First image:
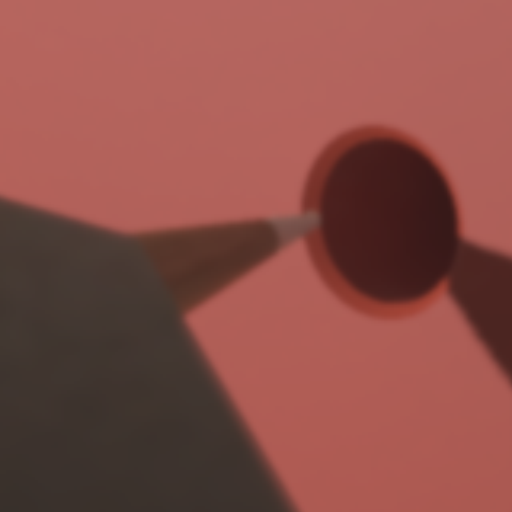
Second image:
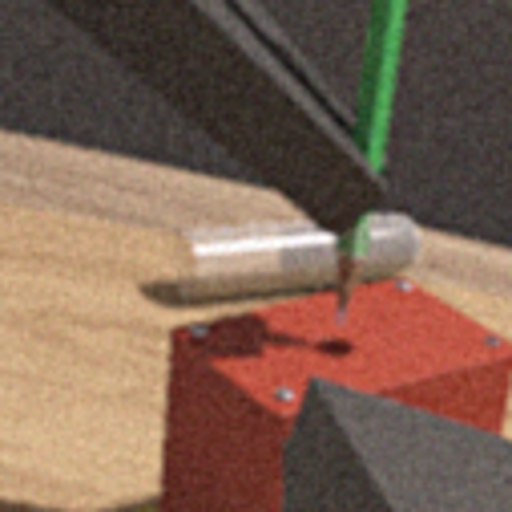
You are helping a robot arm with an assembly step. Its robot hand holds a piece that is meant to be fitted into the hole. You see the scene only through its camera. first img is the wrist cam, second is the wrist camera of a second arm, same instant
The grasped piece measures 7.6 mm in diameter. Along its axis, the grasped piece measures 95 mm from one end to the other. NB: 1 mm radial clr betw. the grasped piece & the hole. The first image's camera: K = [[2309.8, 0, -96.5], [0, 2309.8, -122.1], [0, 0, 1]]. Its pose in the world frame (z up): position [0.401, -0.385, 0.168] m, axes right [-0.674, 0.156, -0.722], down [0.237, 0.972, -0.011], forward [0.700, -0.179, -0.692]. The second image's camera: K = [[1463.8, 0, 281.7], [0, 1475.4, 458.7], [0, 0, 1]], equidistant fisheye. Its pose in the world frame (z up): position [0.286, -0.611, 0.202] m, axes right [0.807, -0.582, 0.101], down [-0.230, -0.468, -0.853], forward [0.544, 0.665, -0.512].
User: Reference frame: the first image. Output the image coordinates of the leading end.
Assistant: [315, 219]
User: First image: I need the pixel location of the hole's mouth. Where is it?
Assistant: [379, 222]
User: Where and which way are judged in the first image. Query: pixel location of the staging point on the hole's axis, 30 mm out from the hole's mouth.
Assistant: [21, 278]
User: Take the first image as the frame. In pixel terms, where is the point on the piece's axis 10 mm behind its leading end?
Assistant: [189, 265]
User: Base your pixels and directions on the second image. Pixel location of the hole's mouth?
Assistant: [332, 345]
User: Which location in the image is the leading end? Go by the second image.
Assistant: [339, 326]
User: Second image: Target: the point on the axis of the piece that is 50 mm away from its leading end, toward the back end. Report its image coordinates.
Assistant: [373, 105]
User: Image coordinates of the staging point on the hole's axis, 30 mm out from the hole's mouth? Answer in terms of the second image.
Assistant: [348, 221]
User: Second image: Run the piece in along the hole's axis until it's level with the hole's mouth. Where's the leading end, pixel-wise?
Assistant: [336, 346]
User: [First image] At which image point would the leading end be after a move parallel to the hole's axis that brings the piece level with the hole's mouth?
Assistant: [366, 211]
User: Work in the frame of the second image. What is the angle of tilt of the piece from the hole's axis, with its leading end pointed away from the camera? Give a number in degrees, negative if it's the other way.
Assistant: -12
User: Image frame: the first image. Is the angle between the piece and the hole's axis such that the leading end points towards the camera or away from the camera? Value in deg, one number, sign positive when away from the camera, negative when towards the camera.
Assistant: -9
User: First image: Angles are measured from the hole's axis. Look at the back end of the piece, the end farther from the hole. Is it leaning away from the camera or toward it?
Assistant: Away
